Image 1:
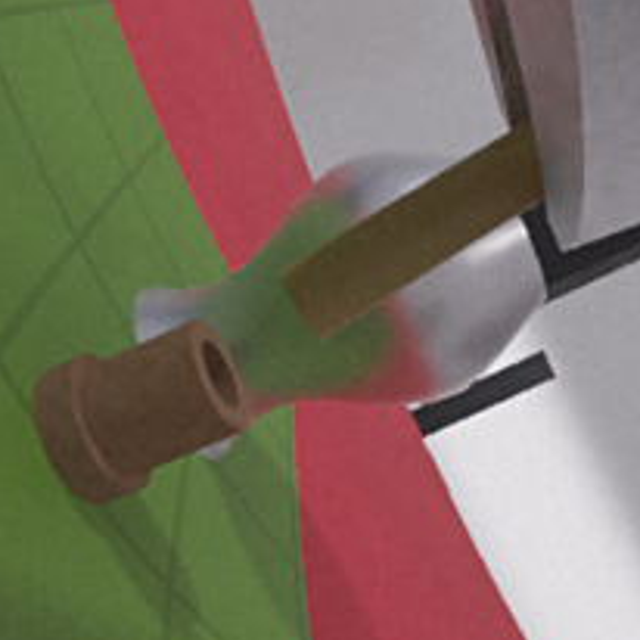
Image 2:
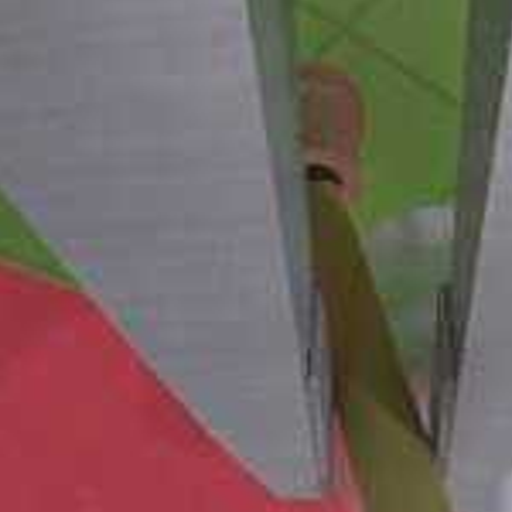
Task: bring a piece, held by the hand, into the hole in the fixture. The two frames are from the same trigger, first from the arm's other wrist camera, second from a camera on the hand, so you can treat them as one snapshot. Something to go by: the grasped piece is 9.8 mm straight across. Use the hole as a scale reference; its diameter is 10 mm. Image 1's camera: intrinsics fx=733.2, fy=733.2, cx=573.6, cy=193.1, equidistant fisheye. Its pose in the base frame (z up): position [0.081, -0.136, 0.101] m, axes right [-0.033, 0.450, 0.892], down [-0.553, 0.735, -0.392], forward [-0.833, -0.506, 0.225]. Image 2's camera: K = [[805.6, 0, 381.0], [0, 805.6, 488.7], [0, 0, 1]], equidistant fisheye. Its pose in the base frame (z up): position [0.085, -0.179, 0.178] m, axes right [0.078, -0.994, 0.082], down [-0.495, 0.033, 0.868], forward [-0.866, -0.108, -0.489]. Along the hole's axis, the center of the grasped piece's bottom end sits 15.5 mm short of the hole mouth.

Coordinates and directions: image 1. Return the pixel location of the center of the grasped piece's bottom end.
[299, 307]
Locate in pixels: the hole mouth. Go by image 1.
[220, 374]
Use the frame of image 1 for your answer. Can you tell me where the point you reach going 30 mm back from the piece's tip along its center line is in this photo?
[503, 179]
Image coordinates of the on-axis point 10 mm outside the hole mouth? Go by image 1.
[285, 346]
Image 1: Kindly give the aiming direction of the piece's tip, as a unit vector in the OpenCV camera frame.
[-0.80, 0.52, -0.30]
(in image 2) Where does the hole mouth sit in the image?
[313, 186]
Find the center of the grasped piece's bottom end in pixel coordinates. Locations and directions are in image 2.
[312, 205]
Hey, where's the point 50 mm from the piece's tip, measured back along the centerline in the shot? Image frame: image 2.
[400, 488]
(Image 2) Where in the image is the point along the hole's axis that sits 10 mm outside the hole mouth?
[315, 224]
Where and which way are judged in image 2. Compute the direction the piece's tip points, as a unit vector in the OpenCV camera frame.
[-0.25, -0.85, 0.47]
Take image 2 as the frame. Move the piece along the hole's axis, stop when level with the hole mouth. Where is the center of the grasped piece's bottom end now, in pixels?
[310, 145]
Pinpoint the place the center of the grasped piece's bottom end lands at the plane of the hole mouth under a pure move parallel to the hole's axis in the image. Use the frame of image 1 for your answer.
[191, 354]
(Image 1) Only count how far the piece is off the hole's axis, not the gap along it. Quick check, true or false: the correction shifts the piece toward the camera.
False
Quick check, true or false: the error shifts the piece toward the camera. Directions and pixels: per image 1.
True
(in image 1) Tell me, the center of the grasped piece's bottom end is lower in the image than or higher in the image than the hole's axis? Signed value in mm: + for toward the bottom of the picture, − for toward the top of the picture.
-3.8
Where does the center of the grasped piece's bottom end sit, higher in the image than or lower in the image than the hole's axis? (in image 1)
higher
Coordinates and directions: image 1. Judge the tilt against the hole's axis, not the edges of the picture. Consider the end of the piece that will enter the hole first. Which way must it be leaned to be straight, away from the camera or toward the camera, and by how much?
Away from the camera, 5°
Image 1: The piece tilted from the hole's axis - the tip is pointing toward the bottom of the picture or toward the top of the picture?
down
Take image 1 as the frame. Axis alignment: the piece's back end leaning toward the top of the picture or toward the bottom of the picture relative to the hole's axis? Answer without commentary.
up
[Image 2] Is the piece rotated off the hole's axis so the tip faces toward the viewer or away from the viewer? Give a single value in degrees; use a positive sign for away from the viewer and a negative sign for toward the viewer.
0
